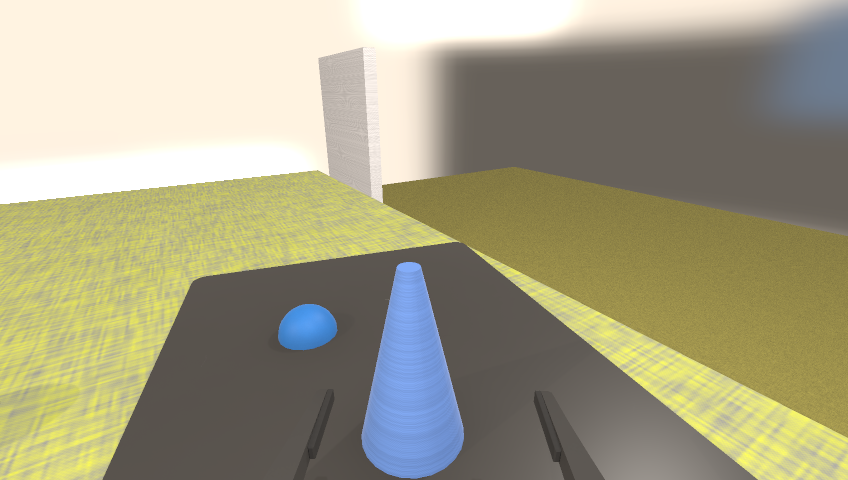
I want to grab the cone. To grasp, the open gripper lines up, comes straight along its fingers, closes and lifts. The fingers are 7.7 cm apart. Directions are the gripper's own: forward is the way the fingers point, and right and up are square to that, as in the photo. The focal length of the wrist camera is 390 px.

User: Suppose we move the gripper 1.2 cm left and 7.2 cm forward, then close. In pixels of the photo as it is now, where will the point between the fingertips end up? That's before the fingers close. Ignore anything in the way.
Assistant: [411, 300]

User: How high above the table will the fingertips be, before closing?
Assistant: 9.6 cm

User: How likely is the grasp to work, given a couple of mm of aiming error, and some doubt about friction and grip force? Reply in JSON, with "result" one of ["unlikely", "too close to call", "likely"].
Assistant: {"result": "likely"}

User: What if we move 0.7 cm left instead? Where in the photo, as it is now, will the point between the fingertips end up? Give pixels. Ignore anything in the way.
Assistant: [415, 394]
